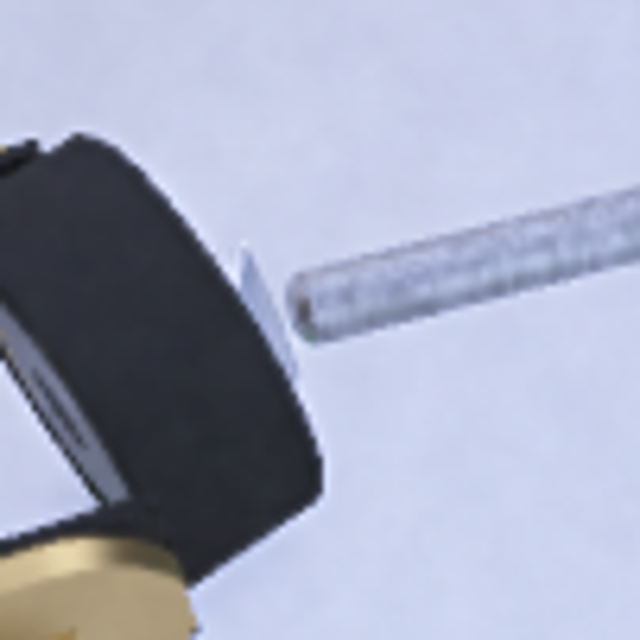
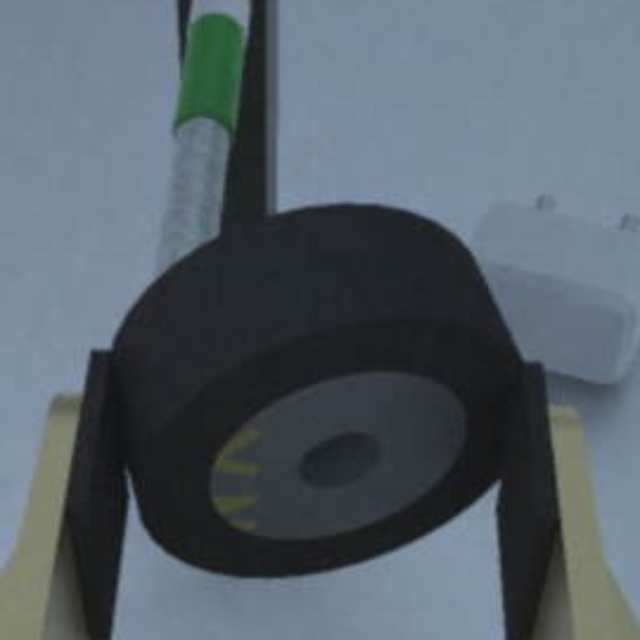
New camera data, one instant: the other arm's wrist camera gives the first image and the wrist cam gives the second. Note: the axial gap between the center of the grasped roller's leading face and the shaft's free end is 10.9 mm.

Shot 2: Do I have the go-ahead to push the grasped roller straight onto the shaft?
Not yet. Tilt the grasped roller's back end 18° to the left and 8° nearer to the camera, pivoting on its leading end. Move the grasped roller 11.1 mm to the left and 21.8 mm further from the camera. Then push it straight on.

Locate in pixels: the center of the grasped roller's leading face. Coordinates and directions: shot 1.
[201, 314]

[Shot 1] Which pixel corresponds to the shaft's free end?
[292, 312]

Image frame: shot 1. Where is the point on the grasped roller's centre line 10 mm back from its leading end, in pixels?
[86, 390]

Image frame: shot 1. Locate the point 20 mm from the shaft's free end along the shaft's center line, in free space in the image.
[60, 372]

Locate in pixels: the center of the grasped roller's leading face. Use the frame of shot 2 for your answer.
[297, 341]

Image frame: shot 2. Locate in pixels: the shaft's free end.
[161, 427]

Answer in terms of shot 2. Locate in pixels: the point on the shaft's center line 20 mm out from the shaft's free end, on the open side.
[139, 588]

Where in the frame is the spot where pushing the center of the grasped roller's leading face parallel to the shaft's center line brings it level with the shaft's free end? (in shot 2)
[301, 259]

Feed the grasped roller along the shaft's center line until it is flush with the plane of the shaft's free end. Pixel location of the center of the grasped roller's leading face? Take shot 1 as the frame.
[346, 277]
